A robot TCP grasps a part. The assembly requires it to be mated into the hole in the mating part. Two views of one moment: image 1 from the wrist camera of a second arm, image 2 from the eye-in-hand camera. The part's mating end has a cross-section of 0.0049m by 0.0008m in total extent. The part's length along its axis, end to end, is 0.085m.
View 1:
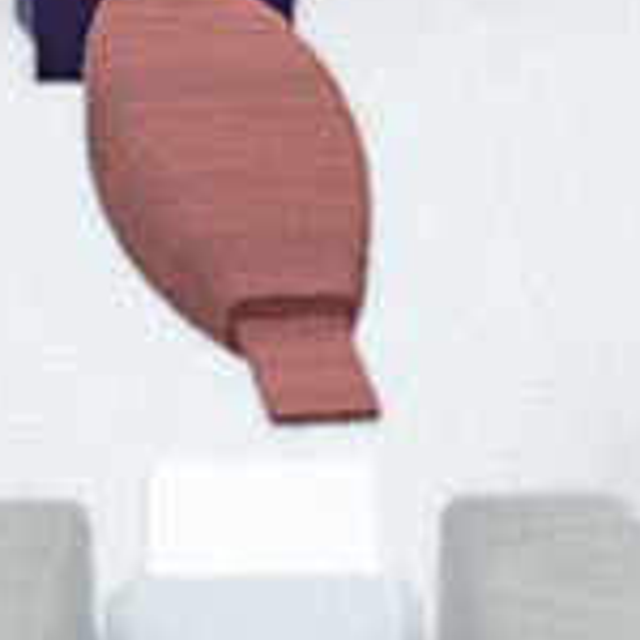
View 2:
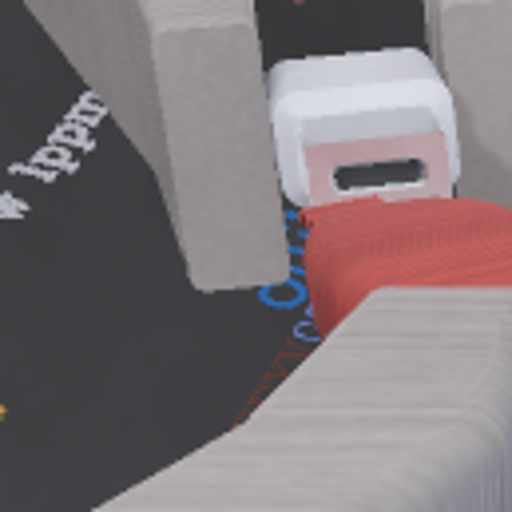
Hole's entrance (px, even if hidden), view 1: (257, 514)
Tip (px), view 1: (326, 419)
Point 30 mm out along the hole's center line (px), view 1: (244, 183)
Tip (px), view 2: (338, 208)
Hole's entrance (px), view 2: (379, 175)
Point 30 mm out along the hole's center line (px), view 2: (422, 290)
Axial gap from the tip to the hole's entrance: 7.7 mm
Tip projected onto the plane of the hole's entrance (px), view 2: (330, 182)
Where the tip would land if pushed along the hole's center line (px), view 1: (334, 515)
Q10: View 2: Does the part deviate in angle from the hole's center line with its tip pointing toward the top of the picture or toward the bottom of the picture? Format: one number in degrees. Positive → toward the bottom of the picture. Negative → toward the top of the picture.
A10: 1.2
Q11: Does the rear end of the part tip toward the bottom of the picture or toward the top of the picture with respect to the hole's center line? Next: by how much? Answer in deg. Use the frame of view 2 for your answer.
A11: Up, 1.2°
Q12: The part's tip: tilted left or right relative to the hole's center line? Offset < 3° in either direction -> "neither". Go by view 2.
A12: Left
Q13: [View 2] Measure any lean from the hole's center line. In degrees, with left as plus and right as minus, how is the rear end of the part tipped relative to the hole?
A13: -8.9°
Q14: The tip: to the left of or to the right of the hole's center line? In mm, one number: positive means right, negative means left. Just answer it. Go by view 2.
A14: -3.0
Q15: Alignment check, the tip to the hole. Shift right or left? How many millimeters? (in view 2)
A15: Right, 3.0 mm
